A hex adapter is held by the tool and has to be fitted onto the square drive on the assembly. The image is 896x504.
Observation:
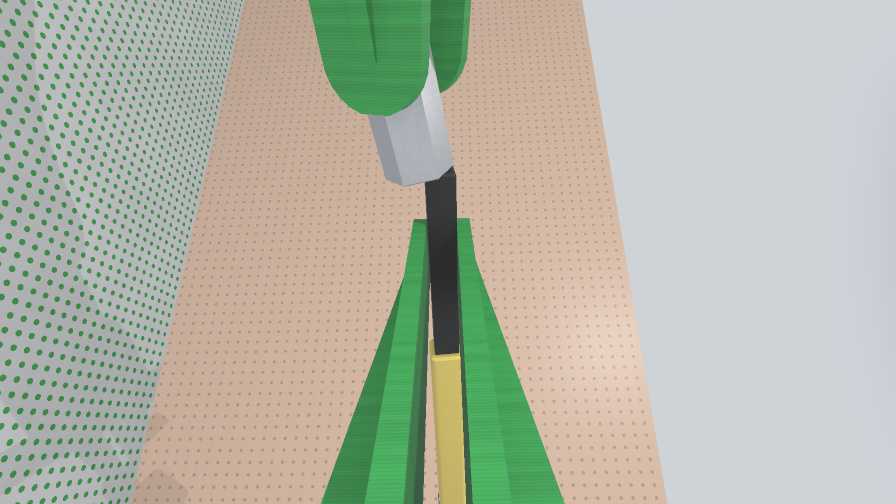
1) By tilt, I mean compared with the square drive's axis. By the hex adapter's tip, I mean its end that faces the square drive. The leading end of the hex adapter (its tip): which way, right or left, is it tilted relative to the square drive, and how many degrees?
Right, 10°
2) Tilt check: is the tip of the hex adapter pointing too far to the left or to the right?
right
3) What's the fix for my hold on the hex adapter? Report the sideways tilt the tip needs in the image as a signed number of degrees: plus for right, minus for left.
-10°
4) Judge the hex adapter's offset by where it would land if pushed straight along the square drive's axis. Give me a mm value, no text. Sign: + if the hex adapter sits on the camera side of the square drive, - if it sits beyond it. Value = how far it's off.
5
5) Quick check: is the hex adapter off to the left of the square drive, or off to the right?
It's off to the left.
